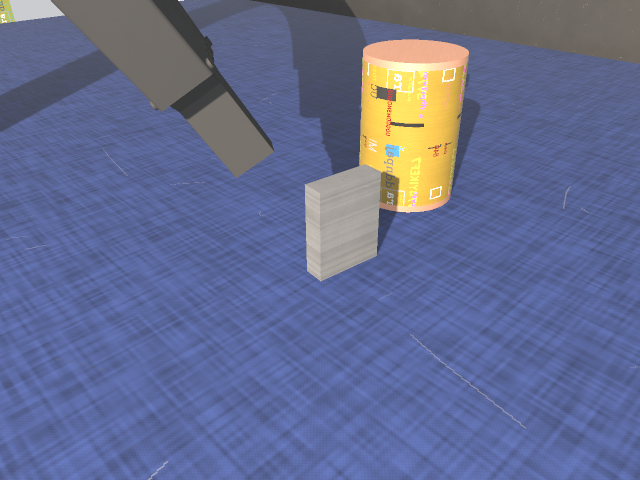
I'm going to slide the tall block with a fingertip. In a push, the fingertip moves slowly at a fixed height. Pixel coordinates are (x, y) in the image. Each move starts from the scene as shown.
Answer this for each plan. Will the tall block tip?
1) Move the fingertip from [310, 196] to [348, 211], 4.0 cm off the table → Yes.
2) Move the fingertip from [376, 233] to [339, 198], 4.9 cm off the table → Yes.
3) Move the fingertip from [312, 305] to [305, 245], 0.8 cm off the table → No.
